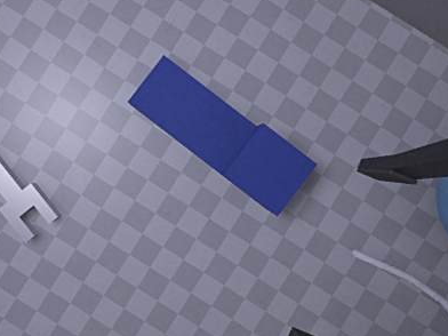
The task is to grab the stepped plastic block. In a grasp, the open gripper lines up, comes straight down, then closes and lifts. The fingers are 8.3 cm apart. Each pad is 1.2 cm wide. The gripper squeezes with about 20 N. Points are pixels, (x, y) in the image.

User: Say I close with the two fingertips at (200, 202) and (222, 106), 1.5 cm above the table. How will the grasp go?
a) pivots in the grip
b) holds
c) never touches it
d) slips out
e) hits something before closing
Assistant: c
